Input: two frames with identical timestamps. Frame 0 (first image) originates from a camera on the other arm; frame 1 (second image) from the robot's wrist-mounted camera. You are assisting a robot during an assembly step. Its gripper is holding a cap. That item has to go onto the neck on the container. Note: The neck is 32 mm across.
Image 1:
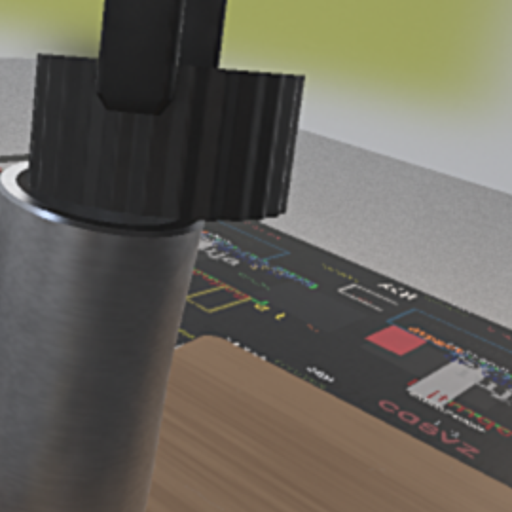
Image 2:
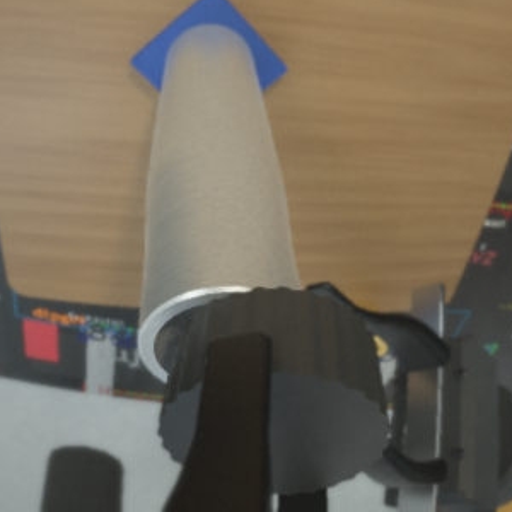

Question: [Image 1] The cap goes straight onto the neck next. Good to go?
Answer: Not yet. Swing the cap's back end 5° right and 7° toward the camera, pivoting on its leading end. Shift the cap 0.0076 m left and 0.0045 m away from the camera. Then slide it straight on.
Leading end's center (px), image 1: (153,191)
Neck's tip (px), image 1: (100,191)
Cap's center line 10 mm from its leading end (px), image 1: (160,123)
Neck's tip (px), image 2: (225,350)
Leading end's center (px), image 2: (275,361)
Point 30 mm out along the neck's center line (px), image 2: (238,497)
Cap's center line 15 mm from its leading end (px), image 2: (274,427)
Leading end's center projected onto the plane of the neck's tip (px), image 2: (273,349)
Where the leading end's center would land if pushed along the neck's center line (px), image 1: (149,211)
